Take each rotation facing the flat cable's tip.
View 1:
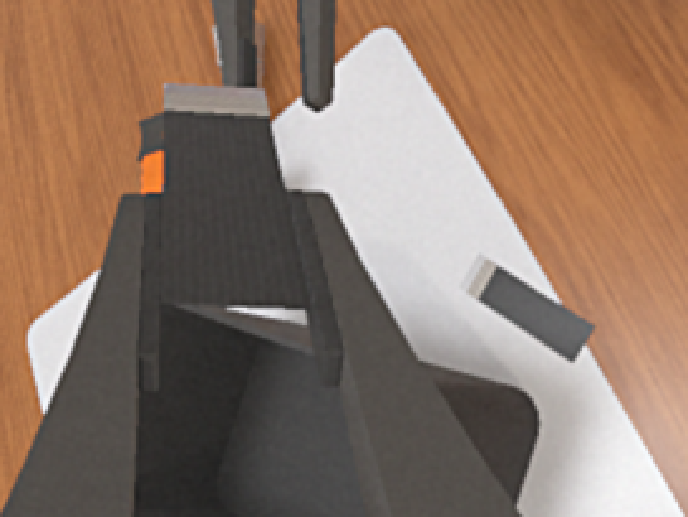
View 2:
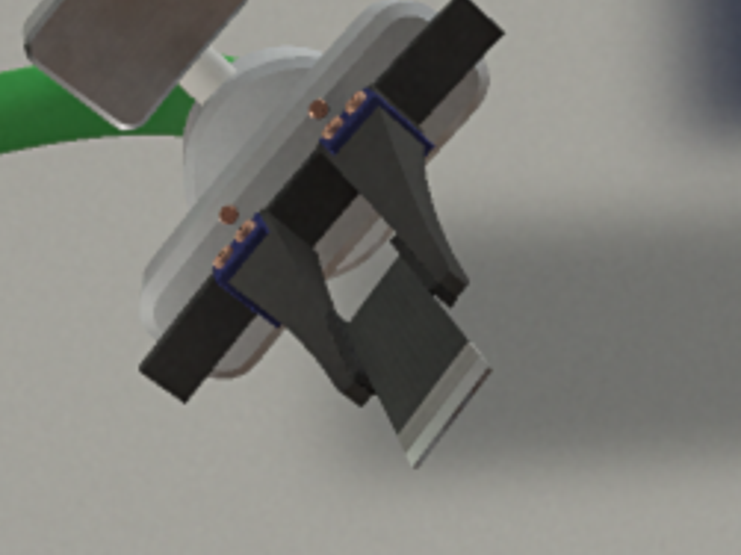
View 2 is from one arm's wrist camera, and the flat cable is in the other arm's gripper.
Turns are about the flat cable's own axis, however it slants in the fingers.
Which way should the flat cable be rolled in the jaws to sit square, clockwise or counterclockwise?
clockwise

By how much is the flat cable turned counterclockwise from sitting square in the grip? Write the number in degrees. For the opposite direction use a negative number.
4
